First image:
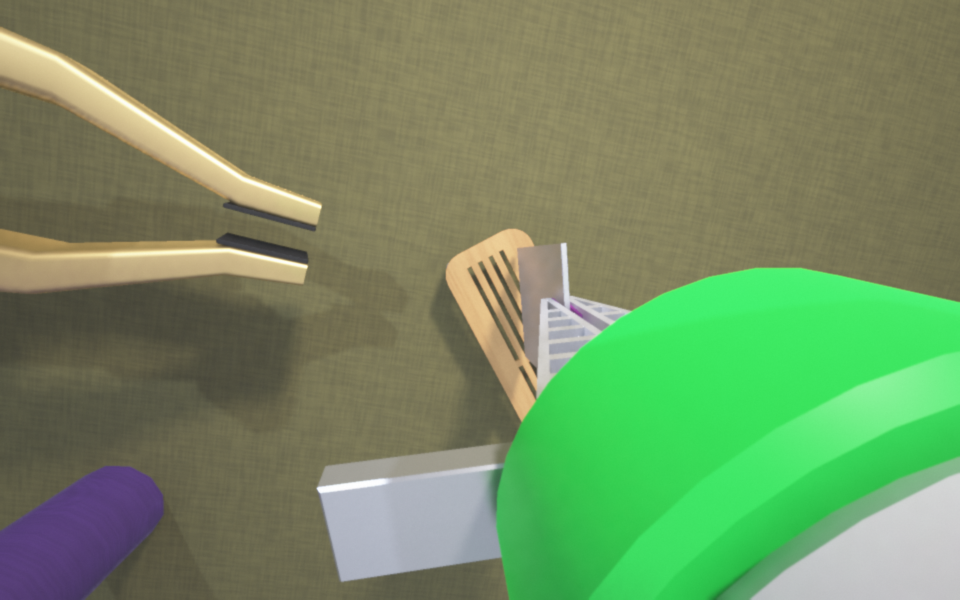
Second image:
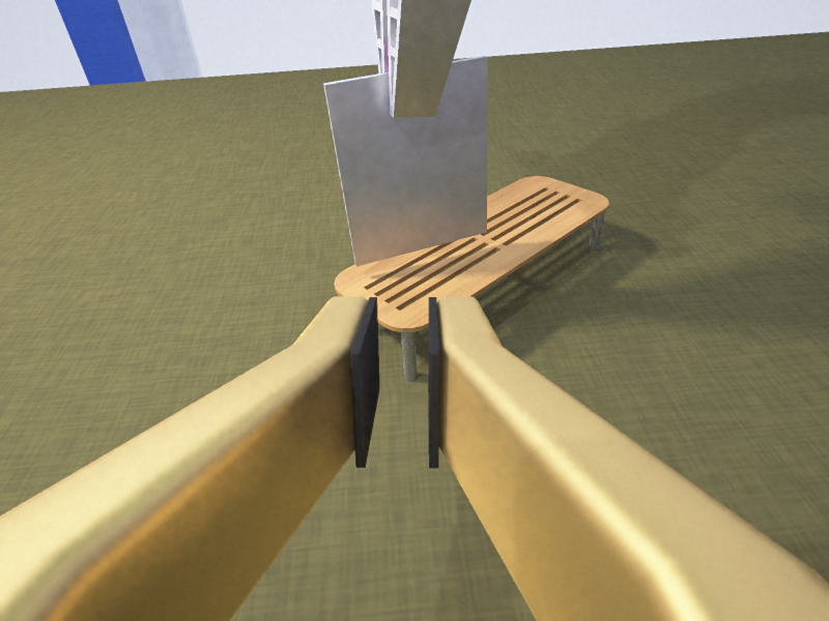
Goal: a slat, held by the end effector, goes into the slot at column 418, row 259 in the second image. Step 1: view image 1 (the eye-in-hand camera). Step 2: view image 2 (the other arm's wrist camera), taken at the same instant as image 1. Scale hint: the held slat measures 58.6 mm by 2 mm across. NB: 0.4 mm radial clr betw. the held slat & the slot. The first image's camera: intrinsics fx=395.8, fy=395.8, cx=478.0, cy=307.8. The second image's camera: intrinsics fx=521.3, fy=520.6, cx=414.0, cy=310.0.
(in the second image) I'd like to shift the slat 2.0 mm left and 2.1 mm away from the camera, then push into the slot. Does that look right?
No. Roll the slat 23° counterclockwise, as seen from its rear end. Then make that move, and guide it straight in.
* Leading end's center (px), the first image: [522, 302]
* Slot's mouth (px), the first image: [525, 298]
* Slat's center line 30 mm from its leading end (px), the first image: [538, 310]
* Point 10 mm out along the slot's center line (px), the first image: [529, 301]
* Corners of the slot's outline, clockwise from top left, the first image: [498, 251], [503, 249], [550, 343], [545, 345]
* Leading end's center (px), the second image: [423, 248]
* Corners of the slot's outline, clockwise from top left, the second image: [363, 287], [463, 232], [467, 234], [367, 290]
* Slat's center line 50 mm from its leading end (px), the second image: [413, 128]
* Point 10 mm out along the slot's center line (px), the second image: [417, 238]
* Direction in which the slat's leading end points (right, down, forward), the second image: [0.08, 0.80, 0.60]
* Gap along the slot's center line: 6.7 mm
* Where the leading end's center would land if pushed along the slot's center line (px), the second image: [423, 261]
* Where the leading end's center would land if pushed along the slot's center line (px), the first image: [520, 301]

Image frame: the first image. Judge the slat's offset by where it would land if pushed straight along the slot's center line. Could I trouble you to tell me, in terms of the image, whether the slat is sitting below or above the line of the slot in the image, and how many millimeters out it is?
Below, 1.4 mm

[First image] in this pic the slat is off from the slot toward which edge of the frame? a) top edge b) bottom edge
b

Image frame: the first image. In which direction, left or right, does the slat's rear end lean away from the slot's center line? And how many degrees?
Right, 2°

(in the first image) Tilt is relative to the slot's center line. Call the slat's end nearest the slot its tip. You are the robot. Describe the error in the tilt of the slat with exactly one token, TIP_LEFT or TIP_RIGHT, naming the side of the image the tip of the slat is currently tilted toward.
TIP_LEFT
